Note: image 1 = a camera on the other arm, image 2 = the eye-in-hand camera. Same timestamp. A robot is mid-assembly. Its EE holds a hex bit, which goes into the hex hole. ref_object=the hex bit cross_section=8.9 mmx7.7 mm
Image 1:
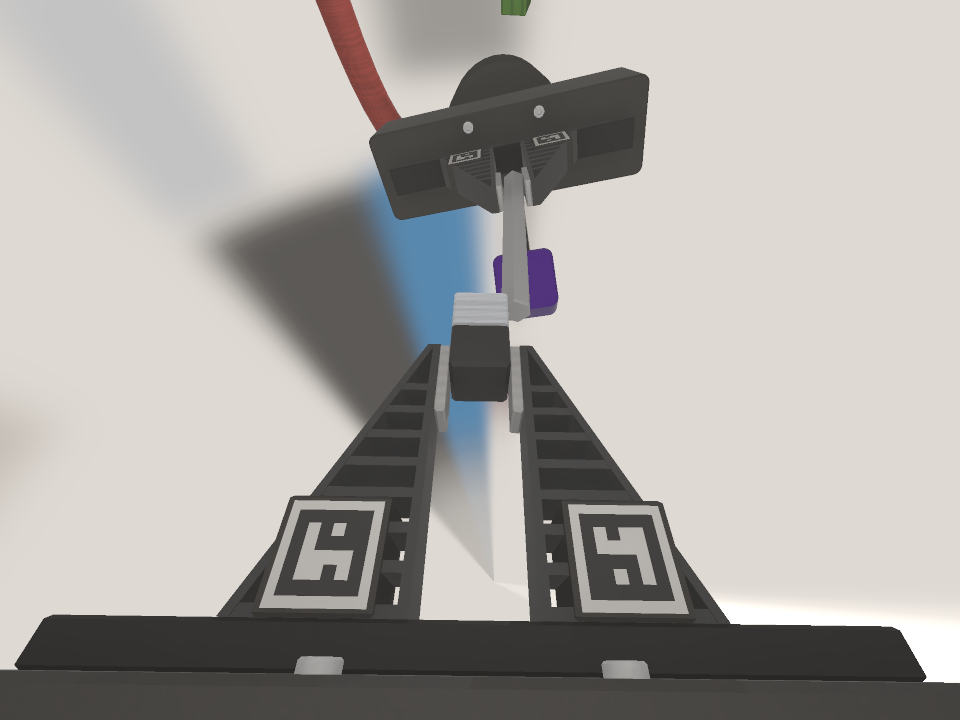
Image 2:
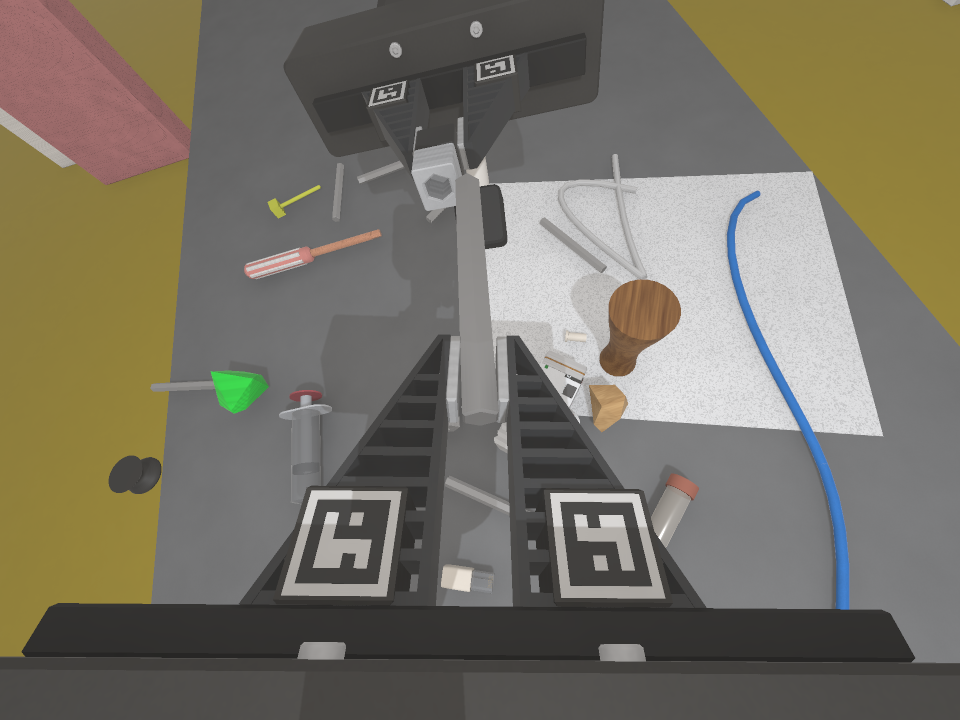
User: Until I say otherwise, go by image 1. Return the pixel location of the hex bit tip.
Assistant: (516, 312)
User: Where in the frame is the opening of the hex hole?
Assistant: (480, 313)
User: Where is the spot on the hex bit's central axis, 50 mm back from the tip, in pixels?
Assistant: (514, 220)
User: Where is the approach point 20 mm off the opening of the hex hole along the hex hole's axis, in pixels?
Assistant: (481, 270)
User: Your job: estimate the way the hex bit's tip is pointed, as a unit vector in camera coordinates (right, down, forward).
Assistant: [-0.04, 0.76, -0.64]
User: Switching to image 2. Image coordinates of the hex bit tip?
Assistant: (467, 184)
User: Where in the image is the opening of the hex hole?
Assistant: (438, 189)
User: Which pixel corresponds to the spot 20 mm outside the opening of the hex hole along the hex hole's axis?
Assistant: (435, 229)
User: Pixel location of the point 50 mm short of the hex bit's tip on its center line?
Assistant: (473, 302)
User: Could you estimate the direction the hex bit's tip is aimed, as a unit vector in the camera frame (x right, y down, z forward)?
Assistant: [-0.06, -0.85, 0.52]
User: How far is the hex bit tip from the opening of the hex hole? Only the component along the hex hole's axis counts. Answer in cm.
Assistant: 0.12 cm
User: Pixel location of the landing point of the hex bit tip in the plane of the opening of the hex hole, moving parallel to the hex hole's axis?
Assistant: (467, 182)
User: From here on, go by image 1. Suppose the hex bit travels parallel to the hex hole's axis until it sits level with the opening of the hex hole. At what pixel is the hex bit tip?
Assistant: (516, 315)
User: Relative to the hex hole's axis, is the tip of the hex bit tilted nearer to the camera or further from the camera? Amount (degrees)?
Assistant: 0°
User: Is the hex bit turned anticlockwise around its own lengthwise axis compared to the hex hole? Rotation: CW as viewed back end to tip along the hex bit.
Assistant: no
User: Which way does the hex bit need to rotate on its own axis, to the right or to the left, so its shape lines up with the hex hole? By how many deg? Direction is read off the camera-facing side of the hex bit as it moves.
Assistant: right, 12°
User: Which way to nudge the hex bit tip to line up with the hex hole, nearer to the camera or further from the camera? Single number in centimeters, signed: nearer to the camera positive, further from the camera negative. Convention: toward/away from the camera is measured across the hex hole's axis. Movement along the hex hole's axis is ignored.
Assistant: 0.09
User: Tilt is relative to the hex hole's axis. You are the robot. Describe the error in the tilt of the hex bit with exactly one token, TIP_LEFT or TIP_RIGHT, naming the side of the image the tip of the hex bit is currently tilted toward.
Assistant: TIP_LEFT
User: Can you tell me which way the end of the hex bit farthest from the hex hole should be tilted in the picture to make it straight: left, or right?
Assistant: Left
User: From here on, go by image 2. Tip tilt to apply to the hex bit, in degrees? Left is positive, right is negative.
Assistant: -2°
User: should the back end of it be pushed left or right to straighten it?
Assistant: left
